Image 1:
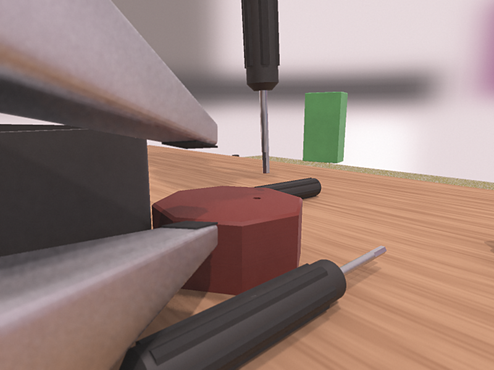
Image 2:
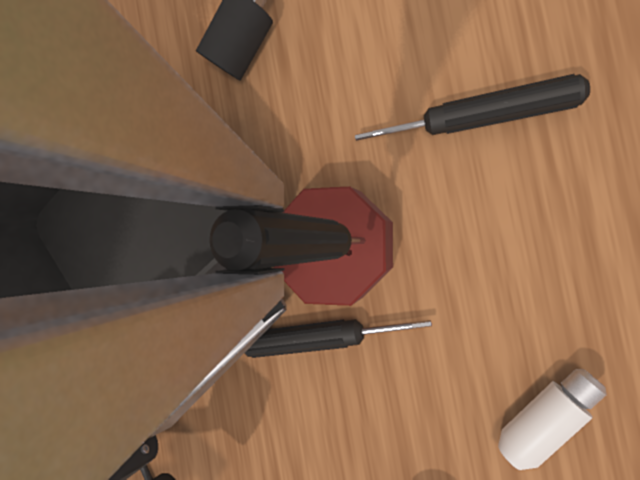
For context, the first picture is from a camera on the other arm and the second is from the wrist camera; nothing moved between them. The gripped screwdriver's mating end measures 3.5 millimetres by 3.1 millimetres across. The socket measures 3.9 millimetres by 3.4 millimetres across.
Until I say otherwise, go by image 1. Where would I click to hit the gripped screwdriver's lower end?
(266, 173)

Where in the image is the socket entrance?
(256, 198)

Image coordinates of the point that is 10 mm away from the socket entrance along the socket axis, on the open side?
(257, 176)

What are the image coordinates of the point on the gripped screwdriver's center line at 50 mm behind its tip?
(261, 60)

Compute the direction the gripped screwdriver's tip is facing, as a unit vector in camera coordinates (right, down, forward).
[0.05, 0.98, 0.21]

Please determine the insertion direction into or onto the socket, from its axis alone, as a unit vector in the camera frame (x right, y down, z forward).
[-0.01, 0.98, 0.20]

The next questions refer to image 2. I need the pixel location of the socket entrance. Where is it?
(348, 252)

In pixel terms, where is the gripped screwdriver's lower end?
(362, 240)

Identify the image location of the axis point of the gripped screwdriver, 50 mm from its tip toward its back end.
(325, 240)

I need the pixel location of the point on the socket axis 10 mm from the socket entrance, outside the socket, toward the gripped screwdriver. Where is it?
(343, 253)

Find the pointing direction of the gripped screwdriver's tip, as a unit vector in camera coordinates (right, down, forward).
[0.37, 0.00, 0.93]

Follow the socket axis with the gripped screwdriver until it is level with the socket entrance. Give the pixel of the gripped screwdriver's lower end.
(366, 240)

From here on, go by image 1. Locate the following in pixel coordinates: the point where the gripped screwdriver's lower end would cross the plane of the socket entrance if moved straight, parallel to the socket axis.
(265, 193)

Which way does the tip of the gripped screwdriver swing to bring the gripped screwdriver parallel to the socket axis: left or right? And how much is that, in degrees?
left, 3°

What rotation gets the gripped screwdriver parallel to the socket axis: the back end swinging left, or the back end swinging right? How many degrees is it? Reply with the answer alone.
right, 3°

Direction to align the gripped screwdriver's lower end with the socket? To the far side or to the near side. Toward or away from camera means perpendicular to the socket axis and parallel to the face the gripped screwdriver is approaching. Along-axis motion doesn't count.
near side

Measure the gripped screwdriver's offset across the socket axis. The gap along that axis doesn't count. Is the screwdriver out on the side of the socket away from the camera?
Yes

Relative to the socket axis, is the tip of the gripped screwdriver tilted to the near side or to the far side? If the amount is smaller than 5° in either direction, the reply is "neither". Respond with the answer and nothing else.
neither

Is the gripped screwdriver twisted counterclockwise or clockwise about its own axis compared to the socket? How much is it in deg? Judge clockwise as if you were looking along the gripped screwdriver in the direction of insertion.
Hard to tell from this view: probably between 13° counterclockwise and 47° counterclockwise. A closer look or another angle would help.

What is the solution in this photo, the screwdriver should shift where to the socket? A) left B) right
A

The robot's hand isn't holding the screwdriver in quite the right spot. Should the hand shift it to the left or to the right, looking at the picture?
It should shift it to the left.
